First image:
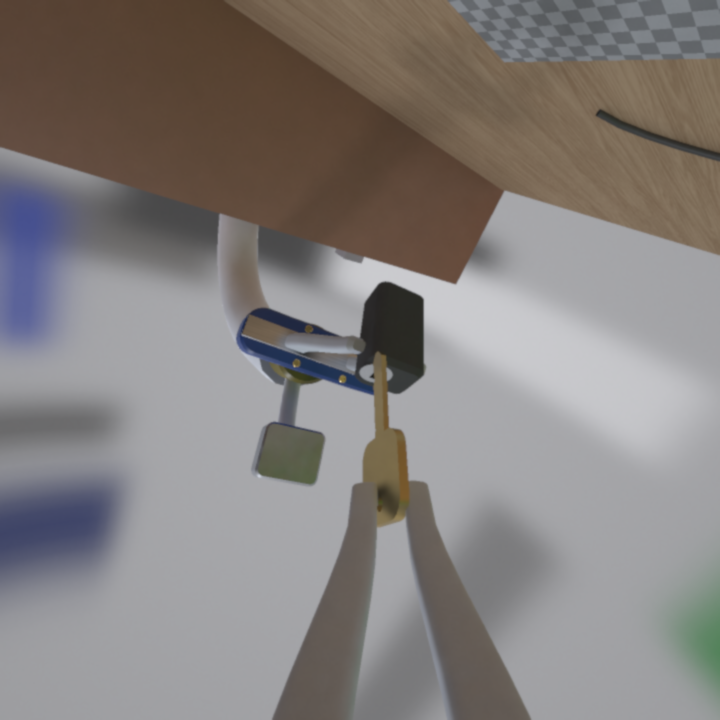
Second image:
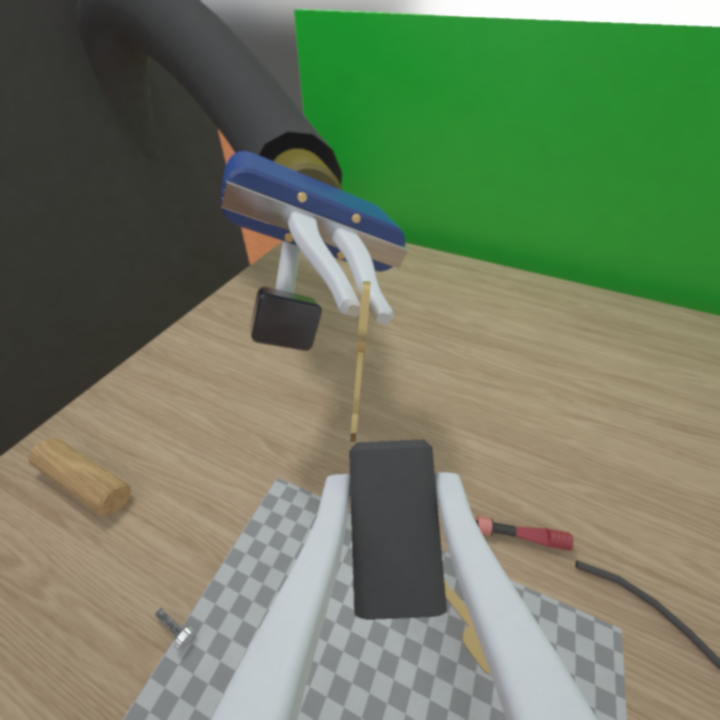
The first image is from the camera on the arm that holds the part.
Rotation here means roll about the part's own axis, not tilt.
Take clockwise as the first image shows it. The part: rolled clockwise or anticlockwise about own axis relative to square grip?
Clockwise

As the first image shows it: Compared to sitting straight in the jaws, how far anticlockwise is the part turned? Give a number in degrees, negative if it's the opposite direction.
-27
